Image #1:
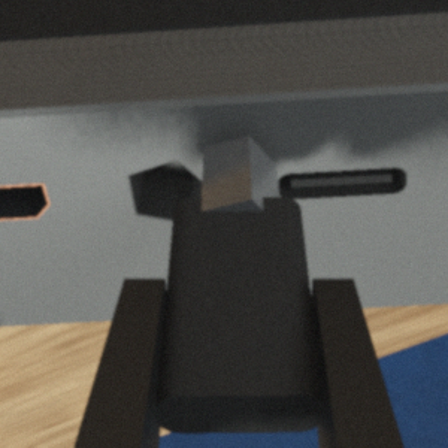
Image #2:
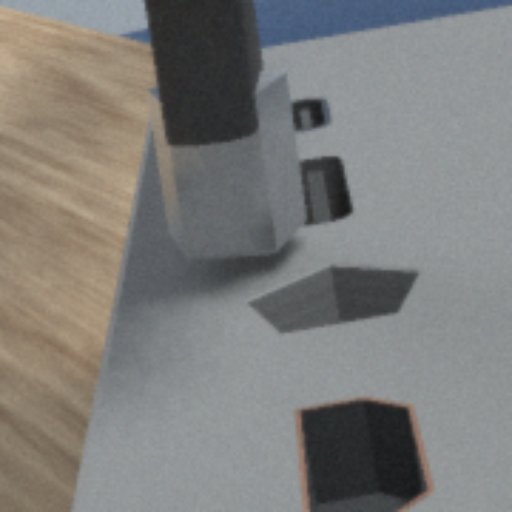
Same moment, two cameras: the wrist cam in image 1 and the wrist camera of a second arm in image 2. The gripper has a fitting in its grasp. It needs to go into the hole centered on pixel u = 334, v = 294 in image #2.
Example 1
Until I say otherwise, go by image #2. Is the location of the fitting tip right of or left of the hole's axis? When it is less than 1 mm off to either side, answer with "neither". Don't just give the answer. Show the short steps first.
Tip at (237, 239), hole at (334, 294)
Gap along the axis ≈ 2.3 mm
Pushed straight in, it lands at (241, 260)
Its miss has a component of 86.0 px left
Scale that way ≈ 10.37 px/mm
Offset = 86.0 / 10.37 = 8.3 mm
Answer: left

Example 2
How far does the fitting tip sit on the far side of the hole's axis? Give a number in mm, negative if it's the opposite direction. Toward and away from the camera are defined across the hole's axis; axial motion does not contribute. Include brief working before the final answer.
Image #2: tip at (237, 239), hole at (334, 294)
Image #1: tip at (236, 163), hole at (168, 193)
Let g be the gap along the axis, d the offset away from image #2's camera, and s the offset to the right in image #2
s ≈ -8.3 mm
In image #2 it looks 7.1 mm out along the axis: 0.94 g + 0.35 d + 0.01 s = 7.1
In image #1 it looks 12.0 mm across the axis (right is positive): 0.97 d + 0.24 s = 12.0
Solving: g = 2.3 mm, d = 14.4 mm
Answer: 14.4

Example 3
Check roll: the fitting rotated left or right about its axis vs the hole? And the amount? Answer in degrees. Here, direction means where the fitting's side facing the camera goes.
4° left
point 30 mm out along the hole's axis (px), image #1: (152, 326)
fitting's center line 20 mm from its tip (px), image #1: (237, 248)
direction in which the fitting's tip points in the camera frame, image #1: [-0.01, -0.55, 0.84]
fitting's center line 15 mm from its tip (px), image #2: (215, 95)
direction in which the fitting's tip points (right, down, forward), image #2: [0.13, 0.97, 0.20]
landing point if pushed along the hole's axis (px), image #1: (236, 155)

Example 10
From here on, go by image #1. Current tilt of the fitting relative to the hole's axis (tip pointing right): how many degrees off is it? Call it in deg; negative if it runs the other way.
-1
